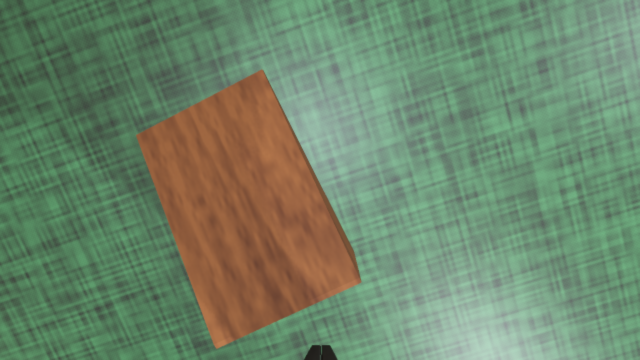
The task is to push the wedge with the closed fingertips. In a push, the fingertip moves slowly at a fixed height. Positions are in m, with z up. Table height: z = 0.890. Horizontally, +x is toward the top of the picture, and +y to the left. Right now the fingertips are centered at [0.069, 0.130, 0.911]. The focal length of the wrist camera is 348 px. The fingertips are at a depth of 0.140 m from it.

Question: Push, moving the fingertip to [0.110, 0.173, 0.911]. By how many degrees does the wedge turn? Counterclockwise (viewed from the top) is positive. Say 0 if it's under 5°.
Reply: -34

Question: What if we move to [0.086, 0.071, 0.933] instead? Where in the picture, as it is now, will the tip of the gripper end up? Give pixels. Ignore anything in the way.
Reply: [496, 354]

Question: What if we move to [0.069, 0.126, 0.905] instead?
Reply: [331, 347]
